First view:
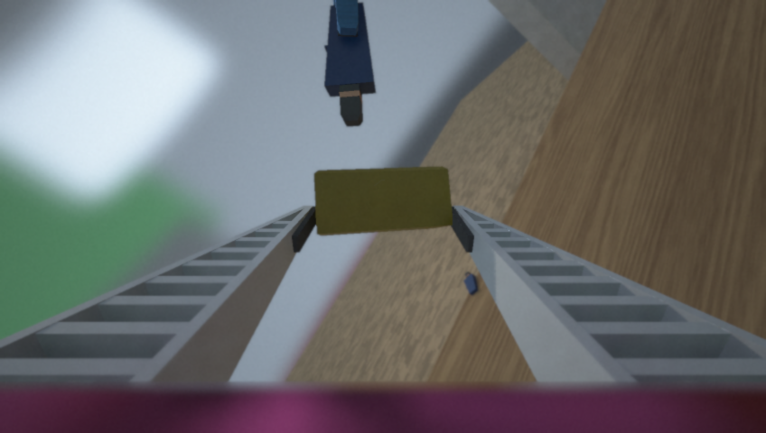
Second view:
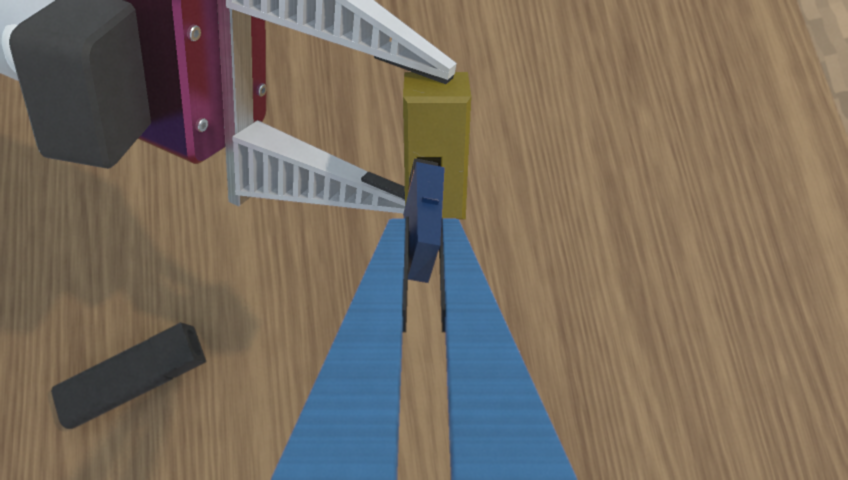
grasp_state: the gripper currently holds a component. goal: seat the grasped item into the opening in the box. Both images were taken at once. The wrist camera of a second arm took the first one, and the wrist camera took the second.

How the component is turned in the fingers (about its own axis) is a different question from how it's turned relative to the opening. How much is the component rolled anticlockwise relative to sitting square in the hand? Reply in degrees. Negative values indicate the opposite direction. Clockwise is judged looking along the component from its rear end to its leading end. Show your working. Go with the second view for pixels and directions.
Across its leading end, its midline runs from (415,165) to (431,169)
Square in the fingers, that would run from (414,167) to (431,167)
So it's rolled about 13° clockwise
Final answer: -13
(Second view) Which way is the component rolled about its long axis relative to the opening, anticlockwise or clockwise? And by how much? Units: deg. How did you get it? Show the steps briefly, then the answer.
Across its leading end, its midline runs from (415,165) to (431,169)
Matched to the opening, that would run from (414,167) to (431,167)
So it's rolled about 13° clockwise
Final answer: 13 deg clockwise
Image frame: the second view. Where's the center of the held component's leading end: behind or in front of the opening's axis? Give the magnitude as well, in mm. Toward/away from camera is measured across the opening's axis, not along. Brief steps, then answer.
The second view: leading end at (423,167), opening at (429,168)
The first view: leading end at (352,123), opening at (384,172)
Let g be the gap along the axis, d the offset away from the second view's camera, and s the offset to the right in the second view
s ≈ -1.7 mm
In the second view it looks -0.4 mm out along the axis: 0.5 g + 0.87 d + 0.01 s = -0.4
In the first view it looks 17.3 mm out along the axis: 0.97 g - 0.04 d - 0.23 s = 17.3
Solving: g = 17.0 mm, d = -10.2 mm
Final answer: 10.2 mm in front
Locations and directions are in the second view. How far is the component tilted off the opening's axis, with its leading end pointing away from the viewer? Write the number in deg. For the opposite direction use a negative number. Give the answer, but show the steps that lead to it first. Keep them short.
Leading end at (423,167)
30 mm back along its center line: (423,231)
If it were straight, that would be at (423,229)
The difference has a component of 2.7 px away from the viewer
At about 3.37 px/mm, that's 2.7 / 3.37 = 0.8 mm
Its rear end leans asin(0.8 / 30) = 2° that way, so its leading end points toward the viewer
Final answer: -2
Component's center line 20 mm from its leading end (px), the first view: (350,68)
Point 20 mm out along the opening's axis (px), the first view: (380,117)
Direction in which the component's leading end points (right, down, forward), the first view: [0.04, 0.99, -0.09]
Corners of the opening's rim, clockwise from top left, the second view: (416,157), (441,157), (441,179), (416,179)
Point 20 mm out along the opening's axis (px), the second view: (429,203)
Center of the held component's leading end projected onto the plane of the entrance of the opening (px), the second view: (423,139)
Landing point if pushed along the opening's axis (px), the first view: (355,172)
